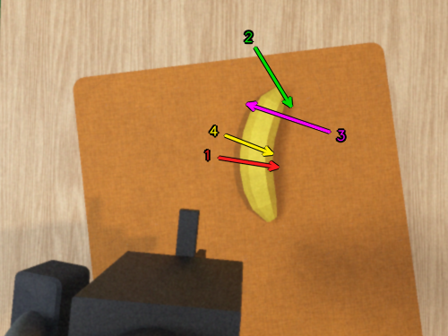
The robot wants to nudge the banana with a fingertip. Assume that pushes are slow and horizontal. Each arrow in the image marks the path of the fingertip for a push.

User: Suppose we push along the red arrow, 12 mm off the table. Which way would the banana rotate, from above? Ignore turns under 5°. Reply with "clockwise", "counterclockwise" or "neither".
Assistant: counterclockwise
